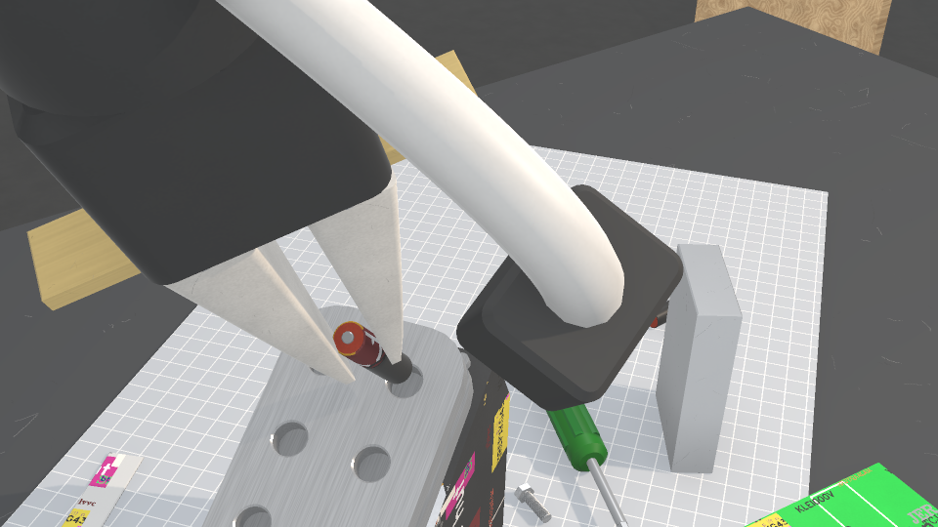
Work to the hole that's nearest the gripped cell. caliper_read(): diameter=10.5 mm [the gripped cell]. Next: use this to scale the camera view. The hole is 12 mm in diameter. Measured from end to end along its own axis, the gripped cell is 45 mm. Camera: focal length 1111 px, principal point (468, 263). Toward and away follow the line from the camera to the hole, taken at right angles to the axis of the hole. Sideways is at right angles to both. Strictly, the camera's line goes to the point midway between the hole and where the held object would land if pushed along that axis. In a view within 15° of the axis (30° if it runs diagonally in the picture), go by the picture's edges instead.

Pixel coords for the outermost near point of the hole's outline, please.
(412, 394)
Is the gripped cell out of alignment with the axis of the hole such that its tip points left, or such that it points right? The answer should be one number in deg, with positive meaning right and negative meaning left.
10
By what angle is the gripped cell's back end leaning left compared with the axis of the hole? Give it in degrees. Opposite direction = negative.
10
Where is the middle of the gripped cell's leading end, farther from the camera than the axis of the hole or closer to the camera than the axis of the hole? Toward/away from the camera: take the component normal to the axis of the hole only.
Farther
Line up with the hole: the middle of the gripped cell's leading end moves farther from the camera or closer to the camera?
Closer
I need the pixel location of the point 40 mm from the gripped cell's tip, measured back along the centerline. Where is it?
(353, 341)
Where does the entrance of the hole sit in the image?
(404, 380)
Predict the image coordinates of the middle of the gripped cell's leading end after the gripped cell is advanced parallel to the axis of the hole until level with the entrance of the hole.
(402, 377)
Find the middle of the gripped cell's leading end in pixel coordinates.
(397, 368)
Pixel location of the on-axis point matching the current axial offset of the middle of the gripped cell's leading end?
(399, 371)
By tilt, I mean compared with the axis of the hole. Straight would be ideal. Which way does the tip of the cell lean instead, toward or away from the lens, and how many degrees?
Away from the lens, 6°
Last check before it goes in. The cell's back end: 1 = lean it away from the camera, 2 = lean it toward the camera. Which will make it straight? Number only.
1
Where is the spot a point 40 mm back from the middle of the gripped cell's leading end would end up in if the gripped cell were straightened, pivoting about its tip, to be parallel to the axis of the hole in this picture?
(367, 316)
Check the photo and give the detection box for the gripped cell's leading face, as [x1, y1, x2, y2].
[383, 353, 412, 383]
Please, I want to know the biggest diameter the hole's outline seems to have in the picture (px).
36 px
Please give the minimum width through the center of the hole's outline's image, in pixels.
32 px
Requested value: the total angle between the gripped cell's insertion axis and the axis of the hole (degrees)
12°
